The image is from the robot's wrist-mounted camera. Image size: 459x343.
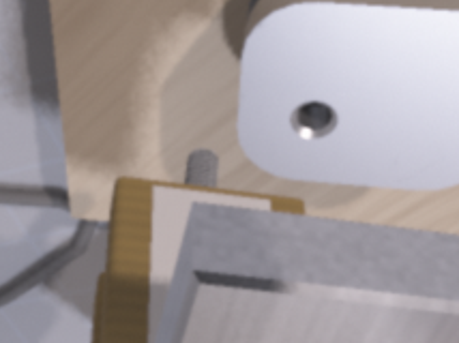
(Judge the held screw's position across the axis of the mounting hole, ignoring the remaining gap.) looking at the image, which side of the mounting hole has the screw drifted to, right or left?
left
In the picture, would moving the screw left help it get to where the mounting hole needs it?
No
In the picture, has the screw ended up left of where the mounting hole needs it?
Yes
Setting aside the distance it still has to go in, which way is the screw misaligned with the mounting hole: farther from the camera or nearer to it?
Nearer
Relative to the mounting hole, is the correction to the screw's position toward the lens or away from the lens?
Away from the lens
